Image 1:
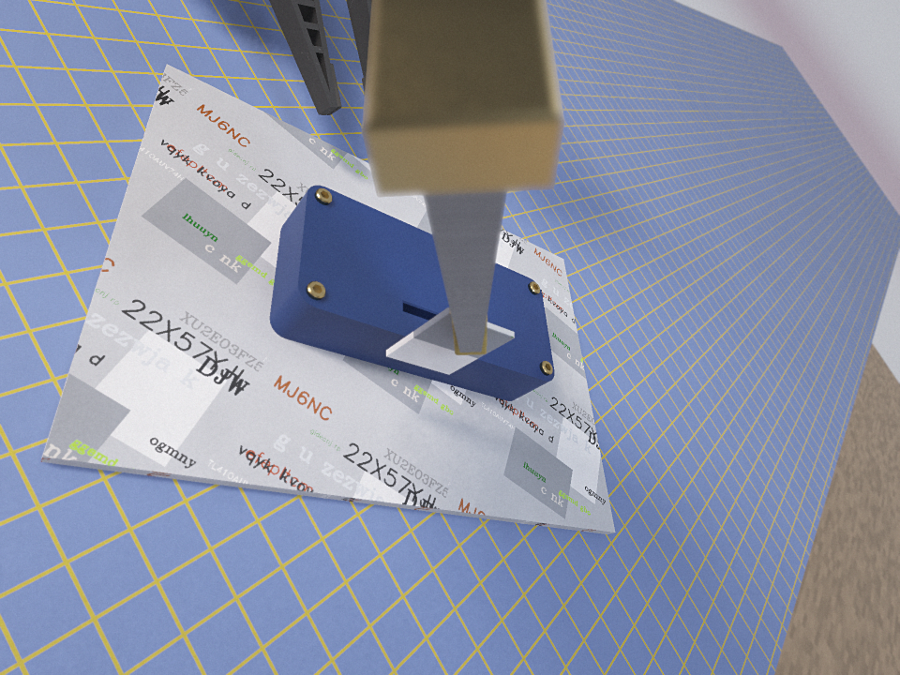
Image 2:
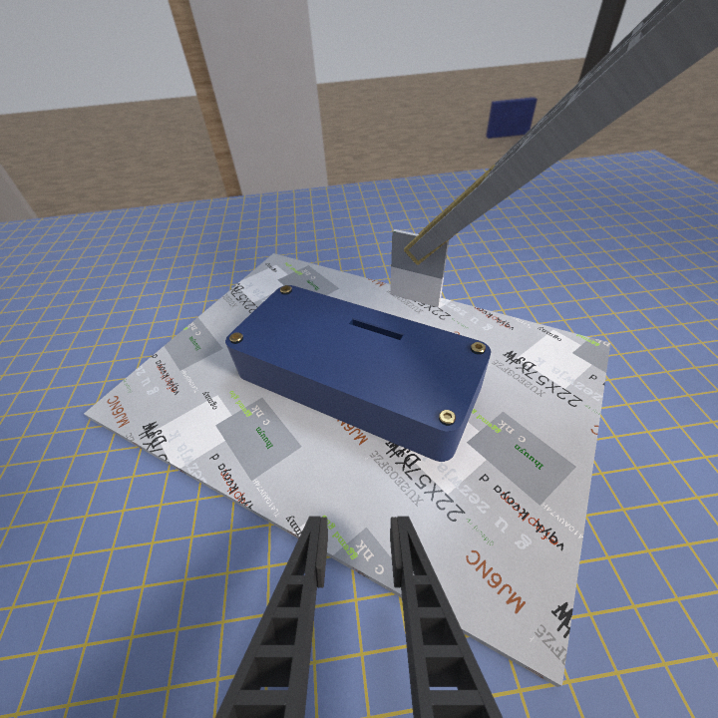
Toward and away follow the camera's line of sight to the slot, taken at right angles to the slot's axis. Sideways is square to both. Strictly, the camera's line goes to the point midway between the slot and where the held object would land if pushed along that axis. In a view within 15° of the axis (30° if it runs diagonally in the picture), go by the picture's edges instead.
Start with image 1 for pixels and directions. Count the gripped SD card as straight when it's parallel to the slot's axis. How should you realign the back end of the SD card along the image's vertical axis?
Tilt it up

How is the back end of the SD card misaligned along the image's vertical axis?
Tilted down

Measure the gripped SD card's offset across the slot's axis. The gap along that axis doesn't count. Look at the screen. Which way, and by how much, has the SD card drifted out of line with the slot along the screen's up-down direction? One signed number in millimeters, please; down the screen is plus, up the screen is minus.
+9.1 mm

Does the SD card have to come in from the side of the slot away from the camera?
No

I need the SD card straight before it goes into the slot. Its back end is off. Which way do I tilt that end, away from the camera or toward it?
Away from the camera.

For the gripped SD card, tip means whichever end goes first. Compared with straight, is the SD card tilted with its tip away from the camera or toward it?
It's tilted with its tip away from the camera.
